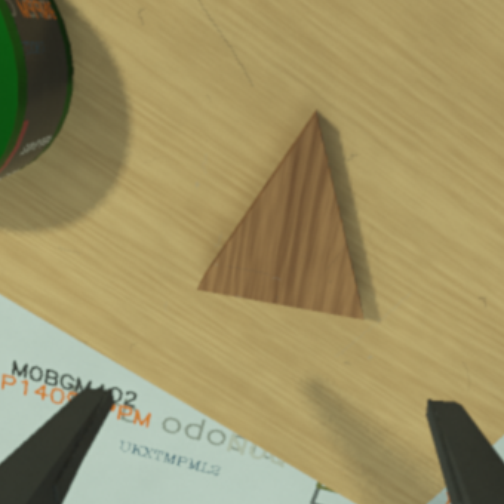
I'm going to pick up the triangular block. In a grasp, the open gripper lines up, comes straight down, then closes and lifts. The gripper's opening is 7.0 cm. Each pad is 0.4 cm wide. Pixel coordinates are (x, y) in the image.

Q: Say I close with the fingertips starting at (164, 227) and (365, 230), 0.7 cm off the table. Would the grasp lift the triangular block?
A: Yes.
